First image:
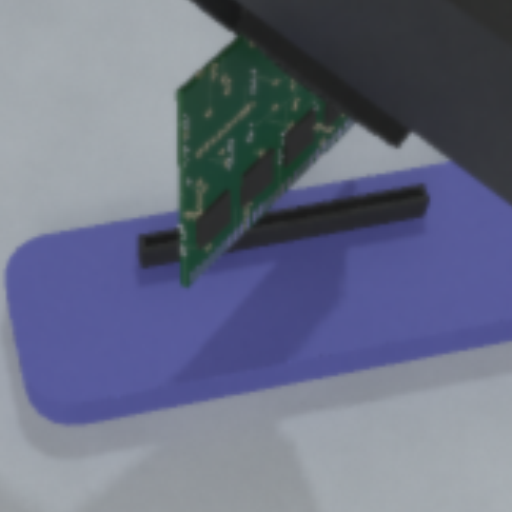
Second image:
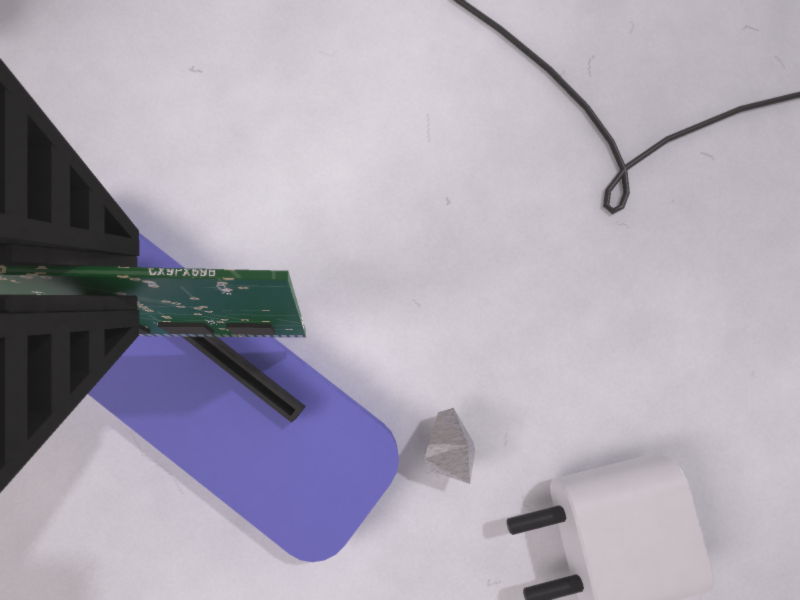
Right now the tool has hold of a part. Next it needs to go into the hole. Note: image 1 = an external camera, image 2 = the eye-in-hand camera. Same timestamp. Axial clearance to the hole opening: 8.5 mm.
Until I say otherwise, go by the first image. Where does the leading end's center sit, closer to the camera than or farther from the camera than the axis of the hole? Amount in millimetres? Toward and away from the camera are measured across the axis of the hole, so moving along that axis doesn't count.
1.1 mm closer
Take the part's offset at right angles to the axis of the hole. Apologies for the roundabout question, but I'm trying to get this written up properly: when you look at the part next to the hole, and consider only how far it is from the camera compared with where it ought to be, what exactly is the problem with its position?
It's too close to the camera
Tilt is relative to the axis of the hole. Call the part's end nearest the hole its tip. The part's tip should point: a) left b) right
a
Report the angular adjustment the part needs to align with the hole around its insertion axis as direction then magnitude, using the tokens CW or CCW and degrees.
CW 37.6
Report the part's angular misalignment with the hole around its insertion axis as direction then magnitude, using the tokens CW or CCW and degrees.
CCW 37.6
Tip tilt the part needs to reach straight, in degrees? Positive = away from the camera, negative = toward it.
+7.6°
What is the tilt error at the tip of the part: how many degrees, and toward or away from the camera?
7.6° toward the camera
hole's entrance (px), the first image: (285, 216)
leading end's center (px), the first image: (275, 197)
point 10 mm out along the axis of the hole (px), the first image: (289, 191)
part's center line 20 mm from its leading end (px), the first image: (279, 131)
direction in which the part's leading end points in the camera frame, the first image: [0.02, 0.58, 0.82]
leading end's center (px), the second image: (181, 333)
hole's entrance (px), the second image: (201, 341)
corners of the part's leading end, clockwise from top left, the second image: (53, 329), (302, 331), (301, 337), (52, 335)
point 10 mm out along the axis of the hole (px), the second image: (187, 339)
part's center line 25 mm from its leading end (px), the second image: (146, 313)
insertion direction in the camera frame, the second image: [-0.04, 0.10, 0.99]
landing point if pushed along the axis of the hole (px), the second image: (193, 334)
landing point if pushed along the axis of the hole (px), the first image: (272, 219)
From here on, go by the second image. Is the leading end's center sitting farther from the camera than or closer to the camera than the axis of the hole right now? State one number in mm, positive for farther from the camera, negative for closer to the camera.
2.4
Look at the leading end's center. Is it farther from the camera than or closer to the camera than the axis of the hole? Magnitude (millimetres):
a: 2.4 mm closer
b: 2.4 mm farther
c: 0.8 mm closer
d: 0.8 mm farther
b
